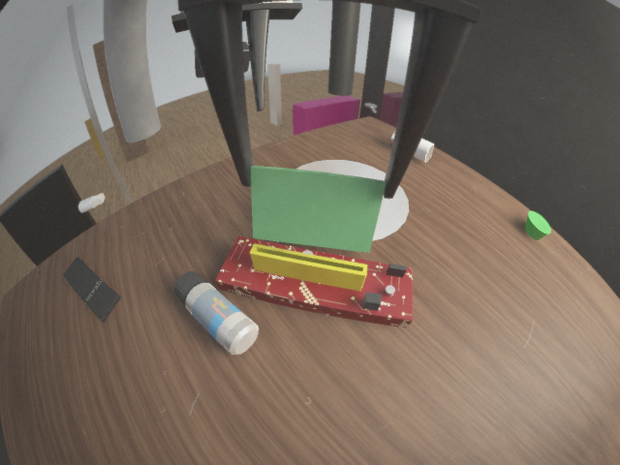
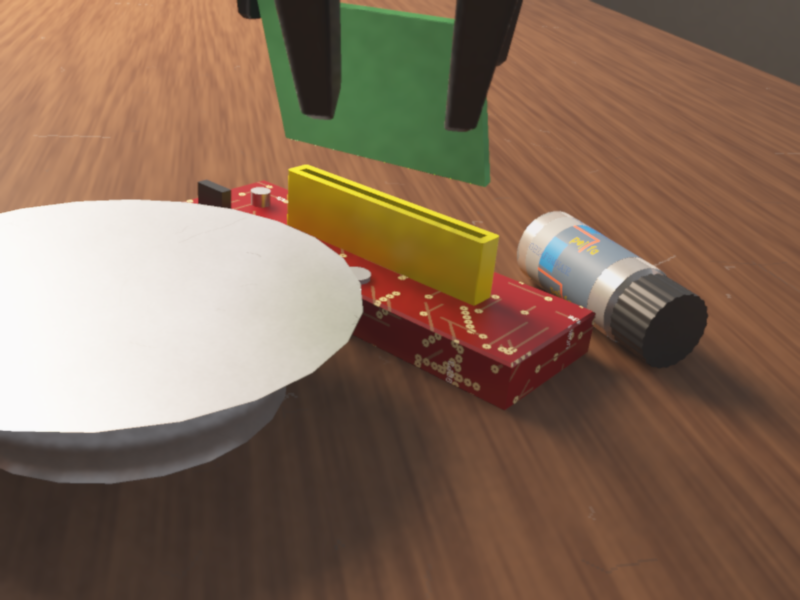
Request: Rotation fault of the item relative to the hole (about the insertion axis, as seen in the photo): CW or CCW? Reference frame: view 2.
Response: CCW
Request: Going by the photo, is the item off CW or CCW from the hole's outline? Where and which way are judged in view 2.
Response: It's off 6° CCW.
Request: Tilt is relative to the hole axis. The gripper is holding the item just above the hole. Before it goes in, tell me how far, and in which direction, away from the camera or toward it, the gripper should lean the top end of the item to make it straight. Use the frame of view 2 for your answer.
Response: 12 degrees, away from the camera
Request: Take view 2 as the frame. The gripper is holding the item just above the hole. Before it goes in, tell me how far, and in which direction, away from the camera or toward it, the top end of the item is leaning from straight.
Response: 12 degrees, toward the camera
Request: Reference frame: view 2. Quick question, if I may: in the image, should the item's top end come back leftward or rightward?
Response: It should come back 10° rightward.
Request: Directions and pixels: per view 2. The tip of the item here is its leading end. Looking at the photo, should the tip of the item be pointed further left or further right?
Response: It should be pointed further left.
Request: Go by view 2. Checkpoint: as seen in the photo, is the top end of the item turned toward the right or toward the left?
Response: left
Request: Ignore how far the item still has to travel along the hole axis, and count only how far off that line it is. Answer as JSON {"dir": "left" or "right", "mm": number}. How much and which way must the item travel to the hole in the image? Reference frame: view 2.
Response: {"dir": "right", "mm": 2}
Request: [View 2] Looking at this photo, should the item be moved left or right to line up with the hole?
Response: It should be moved right.
